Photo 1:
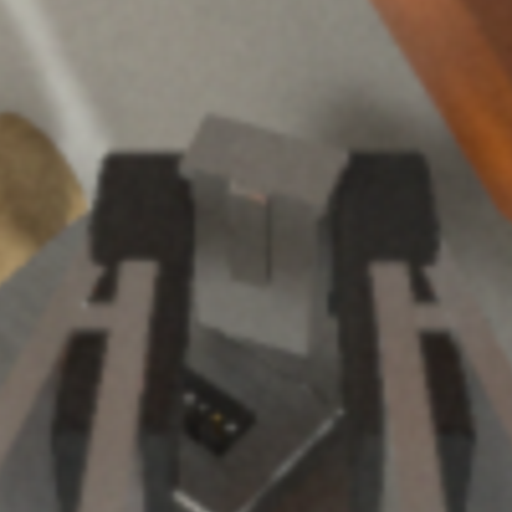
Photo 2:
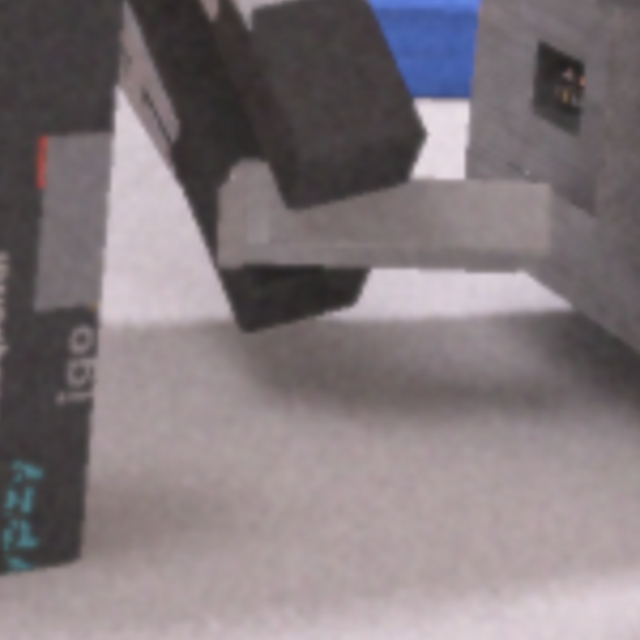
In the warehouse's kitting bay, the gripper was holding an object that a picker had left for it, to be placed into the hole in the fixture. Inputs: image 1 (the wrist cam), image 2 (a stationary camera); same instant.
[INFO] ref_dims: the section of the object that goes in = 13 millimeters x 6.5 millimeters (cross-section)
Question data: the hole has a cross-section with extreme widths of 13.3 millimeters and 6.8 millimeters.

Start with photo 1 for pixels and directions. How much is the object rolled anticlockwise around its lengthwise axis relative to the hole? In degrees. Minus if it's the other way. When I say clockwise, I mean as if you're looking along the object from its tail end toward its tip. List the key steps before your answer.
Across its tip, its midline runs from (208, 300) to (319, 335)
Matched to the hole, that would run from (219, 286) to (308, 350)
So it's rolled about 20° anticlockwise
Final answer: 20
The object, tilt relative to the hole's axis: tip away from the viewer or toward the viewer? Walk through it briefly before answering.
Tip at (263, 318)
20 mm back along its center line: (263, 205)
If it were straight, that would be at (249, 197)
The difference has a component of 9.8 px toward the viewer
At about 7.51 px/mm, that's 9.8 / 7.51 = 1.3 mm
Its tail end leans asin(1.3 / 20) = 4° that way, so its tip points away from the viewer
Final answer: away
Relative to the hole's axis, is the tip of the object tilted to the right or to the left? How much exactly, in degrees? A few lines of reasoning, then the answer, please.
Tip at (263, 318)
20 mm back along its center line: (263, 205)
If it were straight, that would be at (249, 197)
The difference has a component of 13.0 px to the right
At about 10.08 px/mm, that's 13.0 / 10.08 = 1.3 mm
Its tail end leans asin(1.3 / 20) = 4° that way, so its tip points to the left
Final answer: left, 4°
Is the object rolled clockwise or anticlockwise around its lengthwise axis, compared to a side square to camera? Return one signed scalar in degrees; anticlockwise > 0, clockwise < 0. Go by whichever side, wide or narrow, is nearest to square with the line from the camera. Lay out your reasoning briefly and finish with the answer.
Across its tip, its midline runs from (208, 300) to (319, 335)
Square to the camera, that would run from (204, 317) to (322, 318)
So it's rolled about 20° clockwise
Final answer: -20
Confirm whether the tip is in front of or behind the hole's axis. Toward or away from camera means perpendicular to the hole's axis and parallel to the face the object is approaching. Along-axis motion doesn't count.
behind
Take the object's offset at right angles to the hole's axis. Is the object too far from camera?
Yes
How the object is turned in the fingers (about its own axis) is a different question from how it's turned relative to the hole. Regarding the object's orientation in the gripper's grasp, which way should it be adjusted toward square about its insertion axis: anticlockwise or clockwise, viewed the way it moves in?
Anticlockwise
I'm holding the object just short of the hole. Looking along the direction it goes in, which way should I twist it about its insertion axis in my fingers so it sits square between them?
Counterclockwise
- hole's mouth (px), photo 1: (195, 406)
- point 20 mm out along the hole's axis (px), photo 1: (172, 291)
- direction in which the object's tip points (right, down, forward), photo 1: [0.02, 0.70, 0.72]
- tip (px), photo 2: (534, 229)
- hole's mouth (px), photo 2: (558, 88)
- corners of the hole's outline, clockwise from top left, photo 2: (537, 38), (586, 63), (578, 139), (530, 112)
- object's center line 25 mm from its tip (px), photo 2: (259, 216)
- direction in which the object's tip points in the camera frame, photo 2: [0.99, 0.05, 0.11]
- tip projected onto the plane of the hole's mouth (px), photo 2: (549, 230)
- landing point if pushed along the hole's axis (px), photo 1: (264, 325)
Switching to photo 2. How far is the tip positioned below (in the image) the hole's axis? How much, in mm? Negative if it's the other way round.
12.7
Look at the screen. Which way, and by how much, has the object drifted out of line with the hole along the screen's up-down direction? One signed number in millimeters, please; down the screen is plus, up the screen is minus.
+12.7 mm
